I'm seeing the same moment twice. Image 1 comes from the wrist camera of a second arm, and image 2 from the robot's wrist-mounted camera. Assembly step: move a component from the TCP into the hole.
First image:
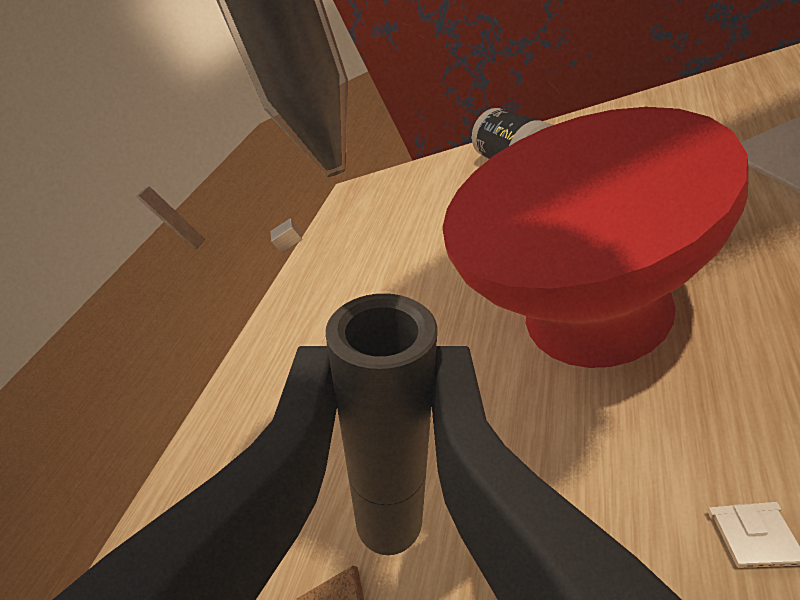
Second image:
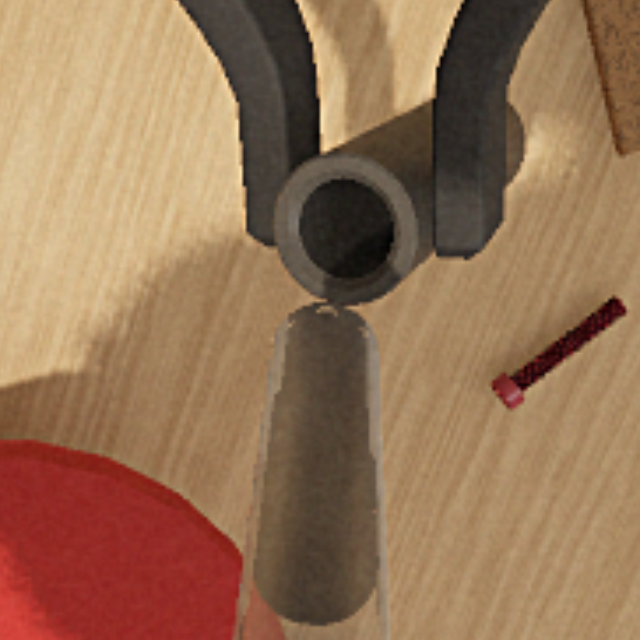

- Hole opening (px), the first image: (381,325)
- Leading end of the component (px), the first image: (336,173)
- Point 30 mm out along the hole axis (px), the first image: (373,122)
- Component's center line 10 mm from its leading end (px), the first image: (304,90)
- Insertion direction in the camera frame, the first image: [0.00, 0.79, 0.61]
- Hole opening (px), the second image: (343,231)
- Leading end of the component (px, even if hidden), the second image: (326,317)
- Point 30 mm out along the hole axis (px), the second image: (251,294)
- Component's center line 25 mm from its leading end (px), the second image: (321,423)
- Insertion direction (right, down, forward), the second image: [0.29, -0.43, 0.85]
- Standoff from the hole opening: 23.0 mm
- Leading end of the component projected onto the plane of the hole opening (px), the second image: (387,267)
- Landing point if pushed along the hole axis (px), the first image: (350,309)
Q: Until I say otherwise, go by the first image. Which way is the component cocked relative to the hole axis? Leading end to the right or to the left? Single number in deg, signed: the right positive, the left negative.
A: 16.1
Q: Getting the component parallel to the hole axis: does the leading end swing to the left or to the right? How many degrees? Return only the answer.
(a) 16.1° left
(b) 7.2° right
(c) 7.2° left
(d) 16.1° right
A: a
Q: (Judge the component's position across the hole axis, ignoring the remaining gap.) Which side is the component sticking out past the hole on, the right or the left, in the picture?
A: left
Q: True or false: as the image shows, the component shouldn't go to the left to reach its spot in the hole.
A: True
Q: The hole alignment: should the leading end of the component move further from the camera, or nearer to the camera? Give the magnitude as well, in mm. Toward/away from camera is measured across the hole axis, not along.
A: 4.5 mm nearer
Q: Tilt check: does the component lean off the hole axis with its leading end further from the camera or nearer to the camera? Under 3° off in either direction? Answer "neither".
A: Nearer
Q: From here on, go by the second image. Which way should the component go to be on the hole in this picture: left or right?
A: left
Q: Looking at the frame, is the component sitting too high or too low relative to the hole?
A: Too low
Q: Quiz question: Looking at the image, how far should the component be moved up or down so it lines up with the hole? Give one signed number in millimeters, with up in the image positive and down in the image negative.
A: +3.8 mm
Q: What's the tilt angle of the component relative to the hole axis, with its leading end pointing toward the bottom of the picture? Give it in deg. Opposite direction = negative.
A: -5.8
